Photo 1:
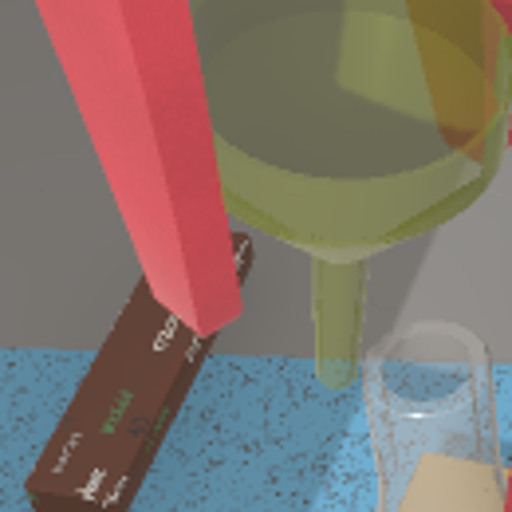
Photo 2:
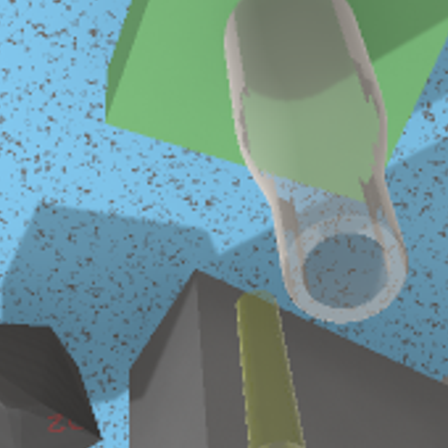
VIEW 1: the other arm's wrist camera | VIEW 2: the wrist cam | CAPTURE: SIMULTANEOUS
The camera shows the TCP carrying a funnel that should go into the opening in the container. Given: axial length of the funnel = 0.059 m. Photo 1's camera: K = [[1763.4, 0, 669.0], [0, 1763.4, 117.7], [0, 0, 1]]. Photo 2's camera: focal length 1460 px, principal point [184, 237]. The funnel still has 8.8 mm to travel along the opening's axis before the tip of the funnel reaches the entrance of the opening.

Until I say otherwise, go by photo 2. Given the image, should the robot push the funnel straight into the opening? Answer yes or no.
No. Tilt the funnel's tail end 11.2 degrees towards the camera, pivoting on its leading end. Move the funnel 13.0 mm right and 2.9 mm away from the camera. Then push it straight in.
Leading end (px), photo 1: [337, 371]
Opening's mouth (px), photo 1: [426, 366]
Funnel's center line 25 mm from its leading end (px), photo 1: [340, 253]
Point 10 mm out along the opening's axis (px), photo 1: [420, 316]
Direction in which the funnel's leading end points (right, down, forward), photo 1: [-0.15, 0.67, 0.72]
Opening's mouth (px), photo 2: [346, 271]
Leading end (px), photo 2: [256, 304]
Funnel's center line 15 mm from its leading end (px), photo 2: [268, 385]
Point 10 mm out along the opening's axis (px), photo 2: [355, 309]
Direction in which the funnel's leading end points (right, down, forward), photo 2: [-0.06, -0.66, 0.75]
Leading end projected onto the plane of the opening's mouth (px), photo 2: [252, 270]
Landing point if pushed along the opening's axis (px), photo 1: [345, 415]
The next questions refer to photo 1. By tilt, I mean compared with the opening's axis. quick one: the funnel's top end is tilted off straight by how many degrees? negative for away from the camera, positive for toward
+8.8°
